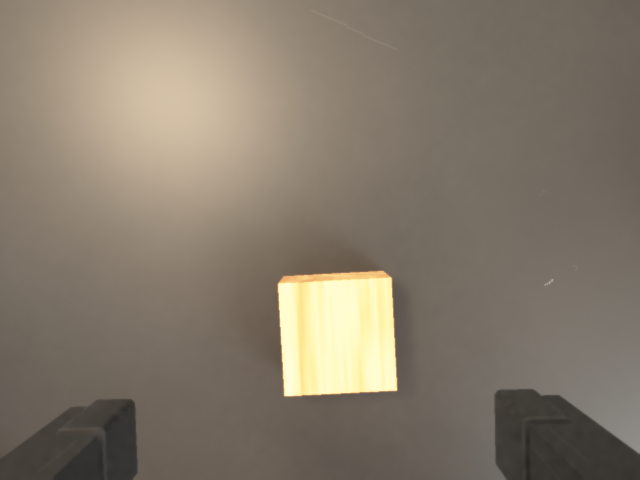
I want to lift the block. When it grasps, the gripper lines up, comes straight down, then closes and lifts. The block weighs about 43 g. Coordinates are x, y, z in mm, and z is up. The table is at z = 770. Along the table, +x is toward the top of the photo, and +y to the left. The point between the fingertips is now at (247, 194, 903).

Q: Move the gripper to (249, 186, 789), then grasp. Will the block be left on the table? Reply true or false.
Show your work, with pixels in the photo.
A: Open fingertips: (241, 328) and (429, 324)
Their height above the table: 19 mm
Way in: clear.
The fingers overlap it by 11 mm from their tips.
Width at the pads: 48 mm
Once gripped, the pads press on it head-on.
Weight: about 43 g
Center of mass: (336, 329), 3 mm horizontally from the middle of where it's gripped
The pads can hold that.
Answer: false

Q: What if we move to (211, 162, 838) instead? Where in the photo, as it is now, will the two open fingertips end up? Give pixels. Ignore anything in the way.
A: (290, 460) and (523, 454)

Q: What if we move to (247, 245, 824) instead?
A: (74, 353) and (292, 348)
